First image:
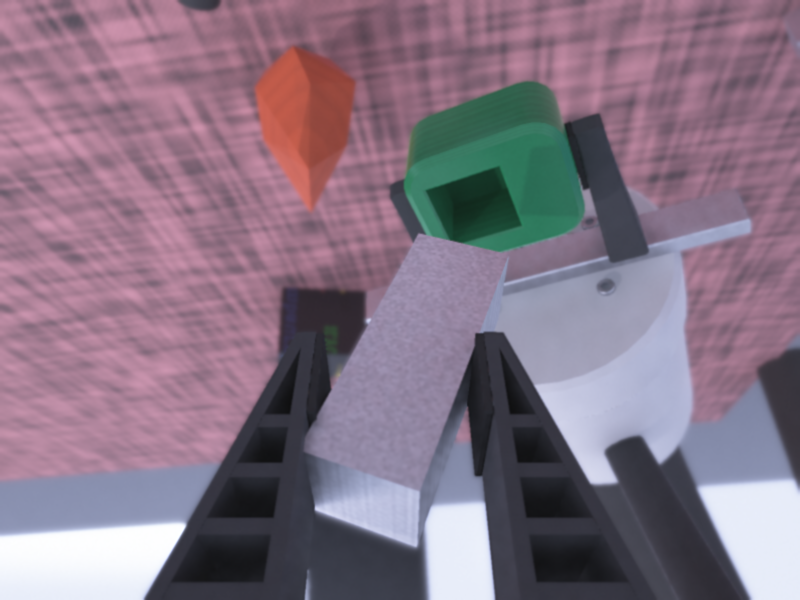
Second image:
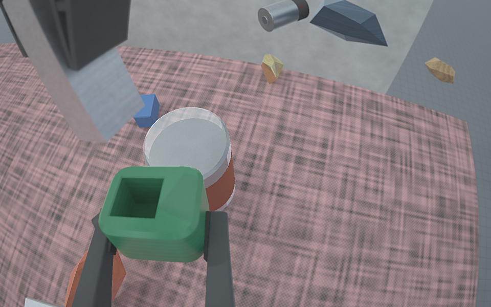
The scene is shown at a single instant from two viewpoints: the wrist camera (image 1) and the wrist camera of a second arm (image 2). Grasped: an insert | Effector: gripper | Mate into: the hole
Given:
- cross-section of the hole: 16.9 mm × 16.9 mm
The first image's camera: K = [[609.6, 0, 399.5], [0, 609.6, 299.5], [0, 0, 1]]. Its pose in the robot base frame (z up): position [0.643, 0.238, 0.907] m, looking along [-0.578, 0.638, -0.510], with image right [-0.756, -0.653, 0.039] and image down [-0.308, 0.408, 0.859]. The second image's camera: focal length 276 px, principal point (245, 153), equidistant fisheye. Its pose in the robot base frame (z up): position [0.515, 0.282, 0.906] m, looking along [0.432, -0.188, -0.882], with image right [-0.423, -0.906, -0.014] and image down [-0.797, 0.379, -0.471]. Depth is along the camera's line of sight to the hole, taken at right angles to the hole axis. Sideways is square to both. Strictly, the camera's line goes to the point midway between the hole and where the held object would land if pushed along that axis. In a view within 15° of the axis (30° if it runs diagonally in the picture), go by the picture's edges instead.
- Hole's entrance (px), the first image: (474, 209)
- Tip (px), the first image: (459, 278)
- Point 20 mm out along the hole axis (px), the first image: (475, 269)
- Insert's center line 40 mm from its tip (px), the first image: (379, 458)
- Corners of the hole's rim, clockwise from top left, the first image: (425, 191), (499, 167), (522, 227), (452, 247)
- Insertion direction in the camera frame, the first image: [0.07, -0.70, 0.71]
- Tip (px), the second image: (110, 122)
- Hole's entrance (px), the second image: (136, 195)
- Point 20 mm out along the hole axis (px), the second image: (116, 155)
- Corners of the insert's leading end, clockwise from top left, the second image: (78, 139), (113, 107), (145, 105), (106, 142)
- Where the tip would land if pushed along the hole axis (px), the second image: (136, 183)
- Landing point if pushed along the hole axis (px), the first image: (460, 191)
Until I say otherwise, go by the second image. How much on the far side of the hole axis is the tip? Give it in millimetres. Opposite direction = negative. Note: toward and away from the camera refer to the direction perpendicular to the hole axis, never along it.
5.4
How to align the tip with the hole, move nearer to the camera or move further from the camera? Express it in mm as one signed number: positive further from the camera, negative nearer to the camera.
-5.4
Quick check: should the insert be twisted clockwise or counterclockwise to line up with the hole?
counterclockwise
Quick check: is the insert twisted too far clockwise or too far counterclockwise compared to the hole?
clockwise
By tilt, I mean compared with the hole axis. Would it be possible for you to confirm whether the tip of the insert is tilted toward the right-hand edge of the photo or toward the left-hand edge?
It is tilted toward the right-hand edge.
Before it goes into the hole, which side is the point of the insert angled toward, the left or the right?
It's angled toward the right.
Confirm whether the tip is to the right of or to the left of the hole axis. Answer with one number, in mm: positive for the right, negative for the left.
2.2
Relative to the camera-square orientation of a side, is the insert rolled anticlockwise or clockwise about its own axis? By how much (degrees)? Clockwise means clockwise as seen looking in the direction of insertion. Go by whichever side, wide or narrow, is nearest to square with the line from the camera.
Anticlockwise, 27 degrees
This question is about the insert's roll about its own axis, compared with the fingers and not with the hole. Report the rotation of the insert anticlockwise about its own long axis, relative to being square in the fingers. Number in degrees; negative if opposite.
0
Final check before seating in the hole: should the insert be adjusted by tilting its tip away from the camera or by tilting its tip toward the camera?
It should be adjusted by tilting its tip 14° away from the camera.
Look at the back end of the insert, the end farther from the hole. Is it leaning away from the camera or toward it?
Away
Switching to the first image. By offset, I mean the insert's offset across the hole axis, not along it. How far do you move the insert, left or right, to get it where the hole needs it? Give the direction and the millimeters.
3.1 mm right
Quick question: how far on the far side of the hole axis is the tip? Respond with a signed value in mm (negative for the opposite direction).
-4.9
